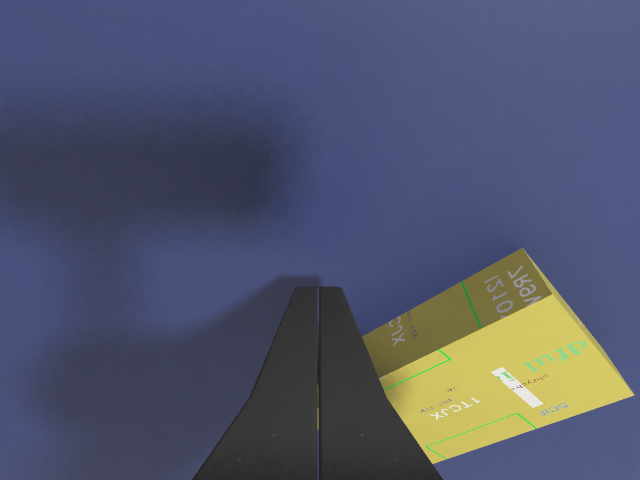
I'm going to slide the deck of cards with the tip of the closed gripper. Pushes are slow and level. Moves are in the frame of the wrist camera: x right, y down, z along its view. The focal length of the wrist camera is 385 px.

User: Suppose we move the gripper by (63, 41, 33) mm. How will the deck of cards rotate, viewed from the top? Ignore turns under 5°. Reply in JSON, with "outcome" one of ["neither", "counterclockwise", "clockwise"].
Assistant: {"outcome": "clockwise"}

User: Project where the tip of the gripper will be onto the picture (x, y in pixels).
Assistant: (487, 391)

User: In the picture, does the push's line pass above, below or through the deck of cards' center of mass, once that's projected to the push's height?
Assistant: Above it
